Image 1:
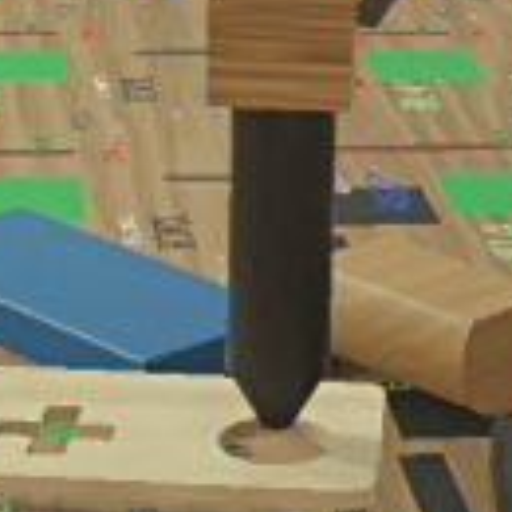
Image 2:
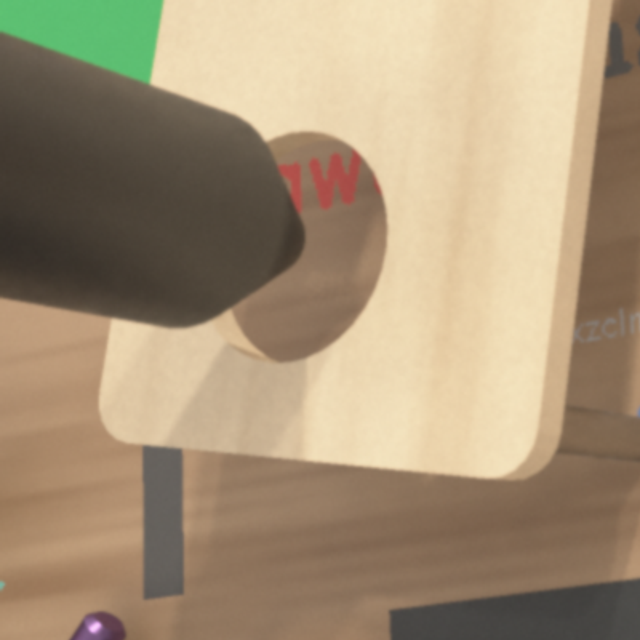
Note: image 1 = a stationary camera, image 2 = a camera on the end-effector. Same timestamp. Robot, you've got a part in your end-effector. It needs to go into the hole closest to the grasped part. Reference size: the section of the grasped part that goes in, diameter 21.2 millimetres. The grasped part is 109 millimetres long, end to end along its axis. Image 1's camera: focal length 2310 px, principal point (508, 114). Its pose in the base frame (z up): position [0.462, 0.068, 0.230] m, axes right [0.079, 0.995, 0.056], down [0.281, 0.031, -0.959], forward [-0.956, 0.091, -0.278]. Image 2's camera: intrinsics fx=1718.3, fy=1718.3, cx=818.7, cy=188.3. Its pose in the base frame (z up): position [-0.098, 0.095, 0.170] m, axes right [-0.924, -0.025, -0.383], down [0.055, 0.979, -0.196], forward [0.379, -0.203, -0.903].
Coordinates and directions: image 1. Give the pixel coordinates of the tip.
(276, 424)
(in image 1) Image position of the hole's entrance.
(275, 440)
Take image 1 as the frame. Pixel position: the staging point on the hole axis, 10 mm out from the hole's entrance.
(277, 395)
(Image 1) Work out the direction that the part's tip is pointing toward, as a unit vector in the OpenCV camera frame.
[-0.05, 0.96, 0.27]
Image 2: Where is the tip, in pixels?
(278, 241)
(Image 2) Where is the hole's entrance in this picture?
(290, 245)
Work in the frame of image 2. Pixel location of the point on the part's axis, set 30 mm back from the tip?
(46, 179)
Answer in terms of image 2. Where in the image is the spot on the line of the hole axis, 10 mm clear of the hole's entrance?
(222, 228)
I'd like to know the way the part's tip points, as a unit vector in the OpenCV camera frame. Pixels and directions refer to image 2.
[0.38, 0.20, 0.90]
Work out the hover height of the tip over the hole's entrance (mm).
3 mm
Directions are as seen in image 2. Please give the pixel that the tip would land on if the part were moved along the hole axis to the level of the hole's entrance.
(299, 246)
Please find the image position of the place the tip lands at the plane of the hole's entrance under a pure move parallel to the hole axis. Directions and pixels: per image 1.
(276, 438)
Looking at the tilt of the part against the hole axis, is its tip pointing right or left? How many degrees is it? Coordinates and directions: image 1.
0°
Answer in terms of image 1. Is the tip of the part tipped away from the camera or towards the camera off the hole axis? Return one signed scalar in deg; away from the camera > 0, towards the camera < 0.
0
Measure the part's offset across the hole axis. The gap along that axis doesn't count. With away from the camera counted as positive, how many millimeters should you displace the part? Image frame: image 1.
-1 mm
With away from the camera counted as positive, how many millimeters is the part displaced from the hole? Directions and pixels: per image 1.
1 mm
